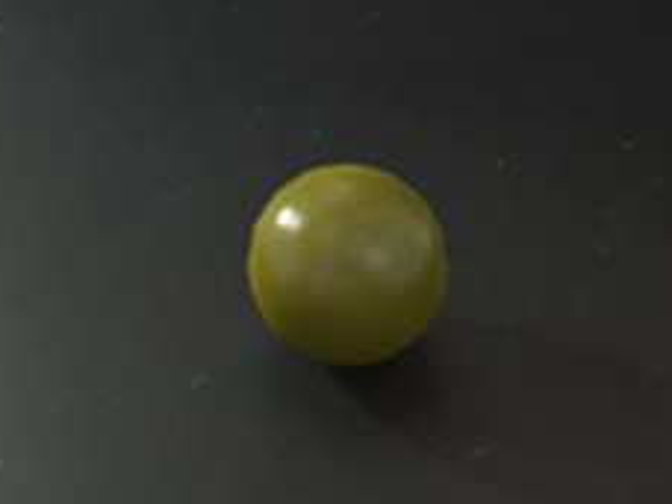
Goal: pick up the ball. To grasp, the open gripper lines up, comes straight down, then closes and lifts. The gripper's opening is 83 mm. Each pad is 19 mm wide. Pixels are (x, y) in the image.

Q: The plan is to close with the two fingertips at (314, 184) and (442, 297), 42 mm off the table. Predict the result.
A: It's held firmly, and lifts cleanly.
